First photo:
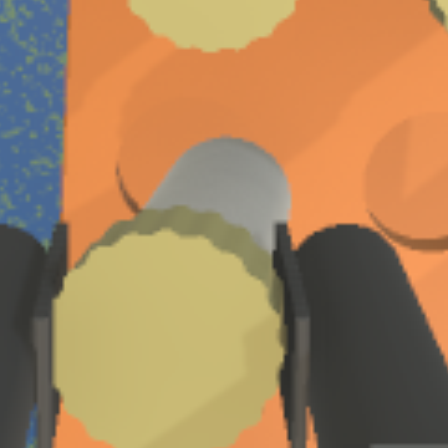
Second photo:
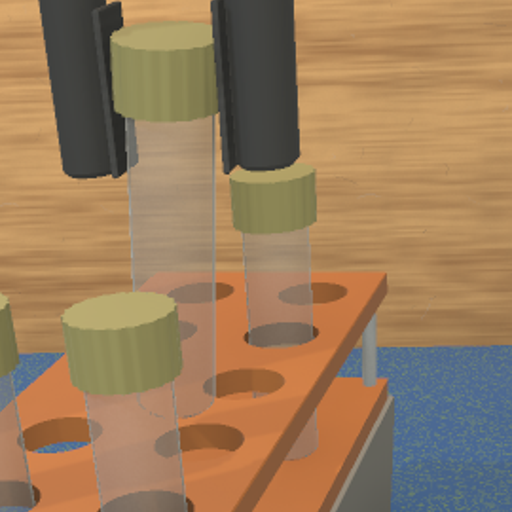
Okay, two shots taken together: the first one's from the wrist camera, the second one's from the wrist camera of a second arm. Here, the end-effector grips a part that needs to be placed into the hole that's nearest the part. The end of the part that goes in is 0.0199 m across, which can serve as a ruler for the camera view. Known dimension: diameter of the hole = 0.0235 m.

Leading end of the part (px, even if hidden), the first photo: [227, 199]
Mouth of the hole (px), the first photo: [189, 168]
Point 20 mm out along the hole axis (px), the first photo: [190, 201]
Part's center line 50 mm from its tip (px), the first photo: [197, 269]
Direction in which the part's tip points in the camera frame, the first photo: [0.11, -0.23, 0.97]
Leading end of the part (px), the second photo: [176, 401]
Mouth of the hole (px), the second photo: [199, 441]
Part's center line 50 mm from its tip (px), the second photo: [172, 209]
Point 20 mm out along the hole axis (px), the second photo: [192, 368]
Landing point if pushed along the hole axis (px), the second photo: [180, 437]
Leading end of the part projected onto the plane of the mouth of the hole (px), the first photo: [225, 182]
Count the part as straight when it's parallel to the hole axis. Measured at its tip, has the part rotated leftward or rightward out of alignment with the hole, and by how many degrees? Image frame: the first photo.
Rightward, 6°
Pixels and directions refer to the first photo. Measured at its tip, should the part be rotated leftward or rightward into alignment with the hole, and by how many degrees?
Leftward, 6°
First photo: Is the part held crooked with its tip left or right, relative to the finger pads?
Right
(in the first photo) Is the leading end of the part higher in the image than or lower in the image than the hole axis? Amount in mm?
Lower, 2 mm
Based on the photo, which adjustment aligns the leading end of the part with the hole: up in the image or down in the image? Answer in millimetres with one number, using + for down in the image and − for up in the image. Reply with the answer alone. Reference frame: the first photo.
-2
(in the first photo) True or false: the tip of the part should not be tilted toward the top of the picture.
False
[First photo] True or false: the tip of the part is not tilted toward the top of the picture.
True
